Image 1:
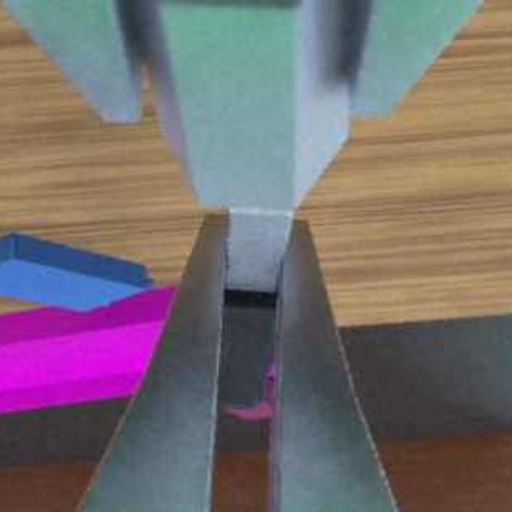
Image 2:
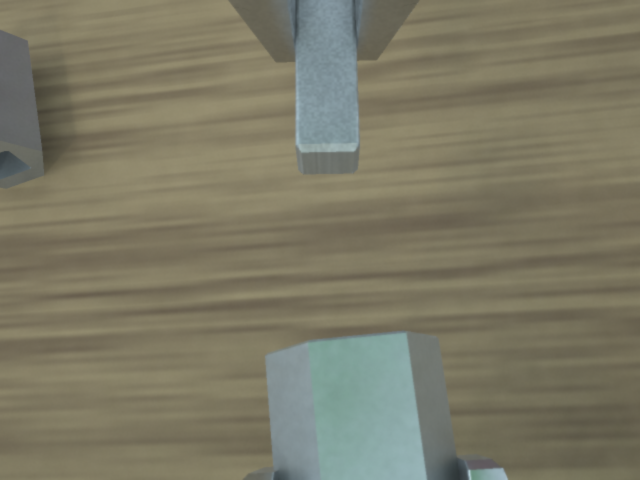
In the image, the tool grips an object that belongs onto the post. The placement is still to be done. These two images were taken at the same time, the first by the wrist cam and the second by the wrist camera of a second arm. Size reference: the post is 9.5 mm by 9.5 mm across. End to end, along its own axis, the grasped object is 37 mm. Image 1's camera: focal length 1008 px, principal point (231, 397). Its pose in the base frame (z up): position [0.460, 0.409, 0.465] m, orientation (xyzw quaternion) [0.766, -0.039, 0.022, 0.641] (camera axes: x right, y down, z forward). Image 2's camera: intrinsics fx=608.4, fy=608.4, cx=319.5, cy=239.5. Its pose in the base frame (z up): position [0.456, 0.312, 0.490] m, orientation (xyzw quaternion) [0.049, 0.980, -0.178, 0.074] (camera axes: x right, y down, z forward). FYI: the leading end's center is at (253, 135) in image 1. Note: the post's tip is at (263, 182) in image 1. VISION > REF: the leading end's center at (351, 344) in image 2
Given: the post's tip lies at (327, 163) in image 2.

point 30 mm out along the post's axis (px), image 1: (279, 74)
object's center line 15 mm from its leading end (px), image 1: (247, 60)
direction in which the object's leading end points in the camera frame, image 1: [0.06, 0.26, 0.96]
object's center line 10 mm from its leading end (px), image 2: (361, 427)
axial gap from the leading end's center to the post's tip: 29 mm
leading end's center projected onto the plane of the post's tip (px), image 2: (346, 140)
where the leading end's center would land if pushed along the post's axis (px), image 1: (242, 227)
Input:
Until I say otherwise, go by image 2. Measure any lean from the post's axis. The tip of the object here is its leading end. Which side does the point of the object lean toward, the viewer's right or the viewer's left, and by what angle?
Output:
The viewer's left, 5°
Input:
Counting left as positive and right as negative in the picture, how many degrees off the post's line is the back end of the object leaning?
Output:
-5°
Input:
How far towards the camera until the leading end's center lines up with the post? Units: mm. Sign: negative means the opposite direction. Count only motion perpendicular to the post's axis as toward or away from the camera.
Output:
-7
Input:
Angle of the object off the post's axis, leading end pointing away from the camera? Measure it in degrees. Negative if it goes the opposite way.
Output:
-3
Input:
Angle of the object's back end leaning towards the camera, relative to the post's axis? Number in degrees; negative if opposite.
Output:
-3
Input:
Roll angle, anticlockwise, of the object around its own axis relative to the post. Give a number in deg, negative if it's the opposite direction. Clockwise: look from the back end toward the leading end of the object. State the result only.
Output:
29
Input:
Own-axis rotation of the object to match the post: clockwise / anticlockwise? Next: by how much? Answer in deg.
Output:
29° clockwise
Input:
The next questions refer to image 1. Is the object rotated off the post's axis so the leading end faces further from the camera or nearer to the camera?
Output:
nearer
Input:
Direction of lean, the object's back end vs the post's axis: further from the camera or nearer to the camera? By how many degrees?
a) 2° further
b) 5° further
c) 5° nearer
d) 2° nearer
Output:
a
